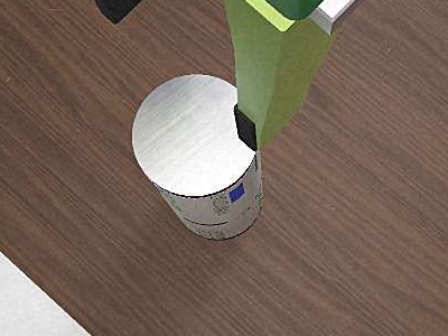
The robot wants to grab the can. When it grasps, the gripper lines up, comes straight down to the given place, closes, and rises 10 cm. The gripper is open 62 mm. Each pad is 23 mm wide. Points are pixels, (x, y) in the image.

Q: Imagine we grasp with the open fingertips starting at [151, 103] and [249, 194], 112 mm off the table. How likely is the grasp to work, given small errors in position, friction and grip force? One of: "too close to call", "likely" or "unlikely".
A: likely
